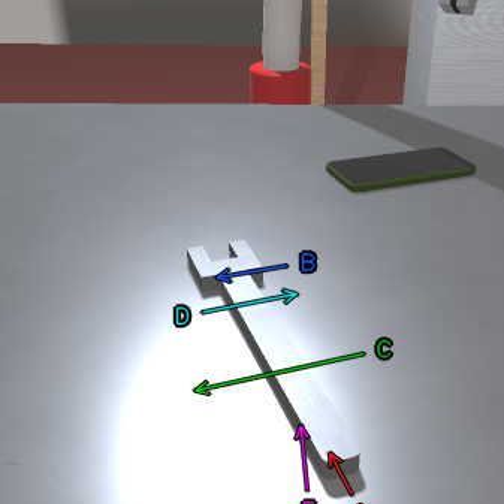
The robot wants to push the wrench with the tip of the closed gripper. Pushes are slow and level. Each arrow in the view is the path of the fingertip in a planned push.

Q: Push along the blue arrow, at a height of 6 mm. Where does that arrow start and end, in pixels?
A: From [286, 265] to [217, 277]

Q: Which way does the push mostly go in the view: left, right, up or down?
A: left

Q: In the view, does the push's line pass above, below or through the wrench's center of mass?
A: Above it

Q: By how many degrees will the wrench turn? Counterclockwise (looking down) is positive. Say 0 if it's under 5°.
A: 17
